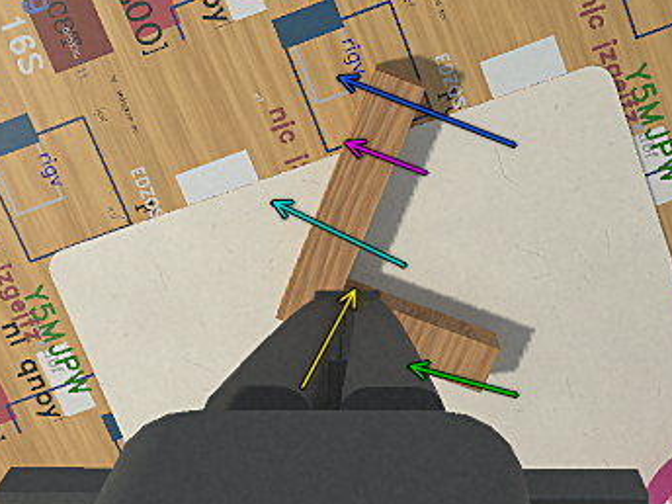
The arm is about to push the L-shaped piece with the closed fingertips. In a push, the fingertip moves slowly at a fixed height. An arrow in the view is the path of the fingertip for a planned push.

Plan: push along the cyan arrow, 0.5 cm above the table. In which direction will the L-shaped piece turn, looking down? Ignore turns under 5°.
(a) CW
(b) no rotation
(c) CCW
b
